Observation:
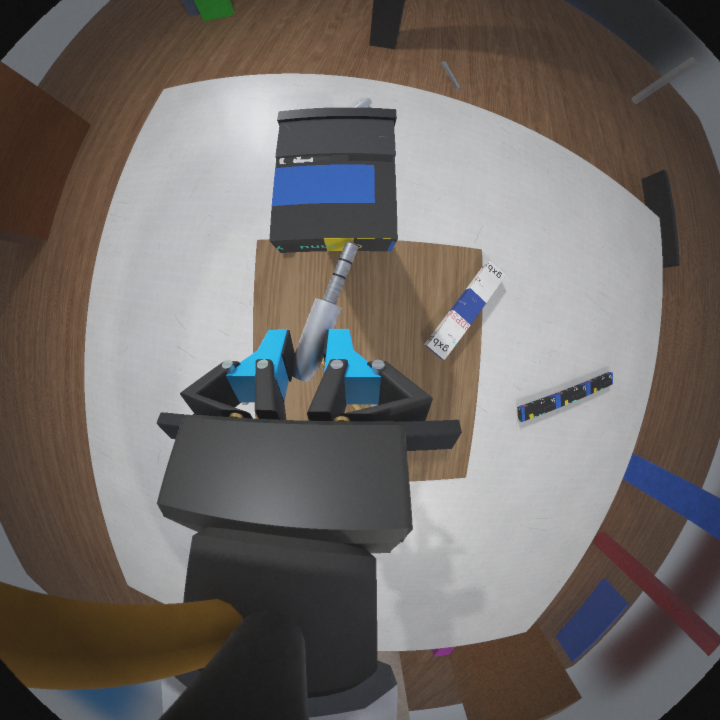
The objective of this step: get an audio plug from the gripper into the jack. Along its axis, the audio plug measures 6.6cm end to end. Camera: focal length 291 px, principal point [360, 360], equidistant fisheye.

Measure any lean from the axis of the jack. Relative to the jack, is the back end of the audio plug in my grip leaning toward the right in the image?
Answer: No
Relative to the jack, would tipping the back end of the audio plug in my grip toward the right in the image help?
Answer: Yes
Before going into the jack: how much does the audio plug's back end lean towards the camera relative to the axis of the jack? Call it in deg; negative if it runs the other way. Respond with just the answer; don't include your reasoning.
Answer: +2
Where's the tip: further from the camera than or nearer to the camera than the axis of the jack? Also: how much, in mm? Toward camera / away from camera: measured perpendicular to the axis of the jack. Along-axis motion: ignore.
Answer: Nearer, 12.0 mm
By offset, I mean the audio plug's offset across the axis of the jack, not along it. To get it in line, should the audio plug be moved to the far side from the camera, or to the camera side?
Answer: To the far side from the camera, 12.0 mm.
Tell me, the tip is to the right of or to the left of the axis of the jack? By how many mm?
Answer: Left, 0.2 mm
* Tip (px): [352, 243]
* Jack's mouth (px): [353, 246]
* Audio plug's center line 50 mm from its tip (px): [312, 345]
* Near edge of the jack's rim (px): [353, 244]
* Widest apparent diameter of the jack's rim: 14 px
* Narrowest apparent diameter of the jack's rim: 4 px
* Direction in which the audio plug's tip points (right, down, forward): [0.36, -0.93, -0.07]
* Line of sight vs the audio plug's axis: 73 deg
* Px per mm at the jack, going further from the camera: 0.5
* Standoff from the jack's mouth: 2.1 mm
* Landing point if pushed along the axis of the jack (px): [352, 239]
